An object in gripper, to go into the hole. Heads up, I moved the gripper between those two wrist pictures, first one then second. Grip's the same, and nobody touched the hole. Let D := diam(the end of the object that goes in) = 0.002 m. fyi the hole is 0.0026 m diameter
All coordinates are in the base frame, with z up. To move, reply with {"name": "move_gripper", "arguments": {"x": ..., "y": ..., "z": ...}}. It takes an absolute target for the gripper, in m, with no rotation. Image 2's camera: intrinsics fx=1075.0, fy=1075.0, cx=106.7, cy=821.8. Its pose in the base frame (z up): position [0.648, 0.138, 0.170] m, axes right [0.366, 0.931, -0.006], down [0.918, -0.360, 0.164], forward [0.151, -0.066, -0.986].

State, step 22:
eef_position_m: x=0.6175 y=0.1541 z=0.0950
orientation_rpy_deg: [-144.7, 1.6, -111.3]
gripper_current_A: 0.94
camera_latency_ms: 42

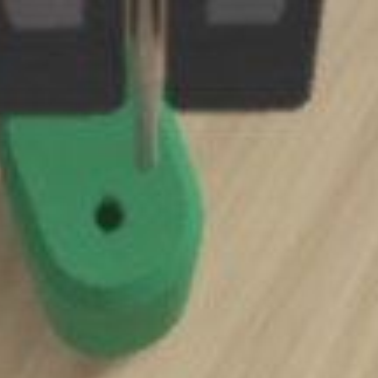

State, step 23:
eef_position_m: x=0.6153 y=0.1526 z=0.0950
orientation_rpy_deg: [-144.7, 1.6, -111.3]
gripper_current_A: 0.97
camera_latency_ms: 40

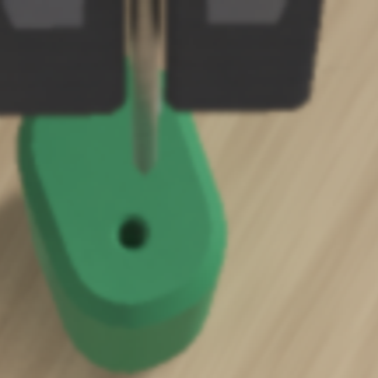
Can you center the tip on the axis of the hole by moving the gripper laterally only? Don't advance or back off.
{"name": "move_gripper", "arguments": {"x": 0.6165, "y": 0.1511, "z": 0.0950}}
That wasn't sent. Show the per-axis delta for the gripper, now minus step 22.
x=-0.0022 y=-0.0015 z=0.0000
